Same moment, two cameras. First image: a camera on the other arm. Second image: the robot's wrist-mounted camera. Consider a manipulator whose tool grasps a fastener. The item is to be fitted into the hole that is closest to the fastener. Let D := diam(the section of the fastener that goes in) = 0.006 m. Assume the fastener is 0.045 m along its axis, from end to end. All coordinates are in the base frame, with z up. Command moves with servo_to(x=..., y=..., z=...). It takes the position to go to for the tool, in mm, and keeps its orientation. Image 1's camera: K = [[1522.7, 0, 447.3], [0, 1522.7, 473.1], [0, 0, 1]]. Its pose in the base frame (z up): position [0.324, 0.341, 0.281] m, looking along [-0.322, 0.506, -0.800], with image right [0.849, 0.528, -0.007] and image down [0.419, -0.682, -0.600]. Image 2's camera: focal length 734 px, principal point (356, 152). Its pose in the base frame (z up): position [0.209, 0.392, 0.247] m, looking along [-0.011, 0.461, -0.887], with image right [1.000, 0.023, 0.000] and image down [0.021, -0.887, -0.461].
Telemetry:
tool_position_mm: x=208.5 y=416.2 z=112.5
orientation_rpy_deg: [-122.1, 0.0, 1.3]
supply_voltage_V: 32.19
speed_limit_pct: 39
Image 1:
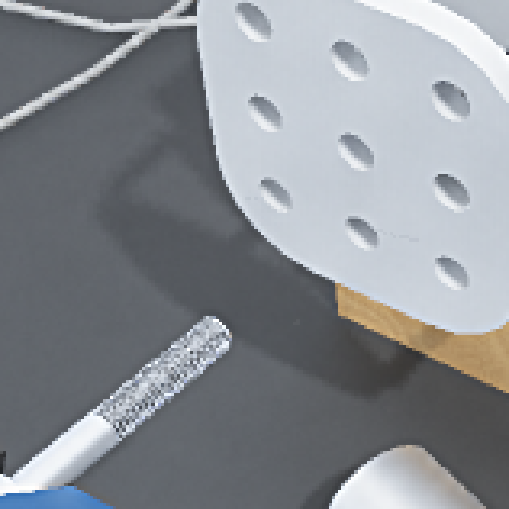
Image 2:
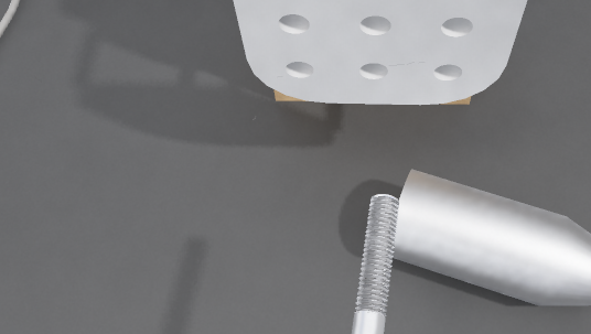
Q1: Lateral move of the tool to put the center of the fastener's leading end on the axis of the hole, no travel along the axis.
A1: servo_to(x=206.0, y=416.2, z=115.8)
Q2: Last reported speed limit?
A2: 39%
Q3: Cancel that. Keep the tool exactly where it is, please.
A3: servo_to(x=208.5, y=416.2, z=112.5)
